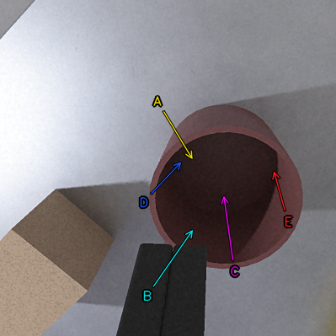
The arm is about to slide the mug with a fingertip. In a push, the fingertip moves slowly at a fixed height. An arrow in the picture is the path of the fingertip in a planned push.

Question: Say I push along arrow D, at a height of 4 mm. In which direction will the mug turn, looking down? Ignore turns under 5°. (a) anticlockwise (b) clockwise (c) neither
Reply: b
